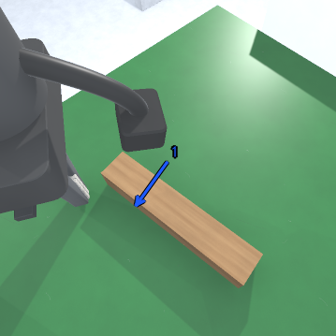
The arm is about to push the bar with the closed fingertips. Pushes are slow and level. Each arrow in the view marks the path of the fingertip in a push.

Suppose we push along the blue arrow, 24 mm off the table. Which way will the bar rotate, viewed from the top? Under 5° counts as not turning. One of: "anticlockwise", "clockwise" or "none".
anticlockwise
